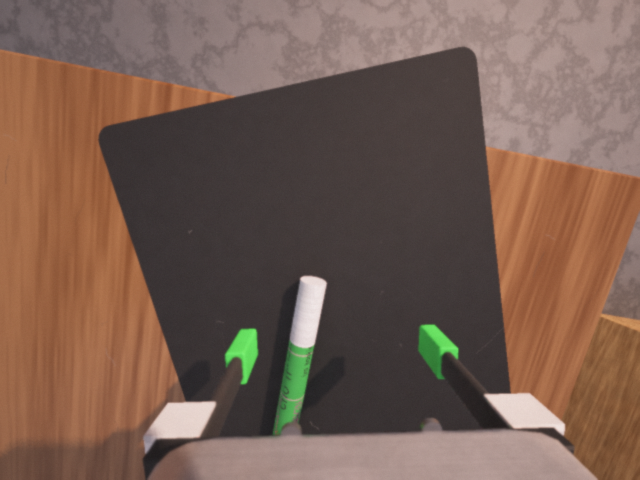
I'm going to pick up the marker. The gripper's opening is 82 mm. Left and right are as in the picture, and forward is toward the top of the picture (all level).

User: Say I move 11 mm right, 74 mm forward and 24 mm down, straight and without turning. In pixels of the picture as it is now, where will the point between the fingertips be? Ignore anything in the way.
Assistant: (354, 193)

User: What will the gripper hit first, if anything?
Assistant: Nothing

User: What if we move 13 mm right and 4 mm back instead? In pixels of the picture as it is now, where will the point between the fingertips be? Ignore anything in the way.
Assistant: (364, 346)

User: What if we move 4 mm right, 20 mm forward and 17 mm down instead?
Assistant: (342, 290)

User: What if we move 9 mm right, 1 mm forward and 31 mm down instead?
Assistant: (348, 310)

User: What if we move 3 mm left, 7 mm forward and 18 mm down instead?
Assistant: (330, 311)
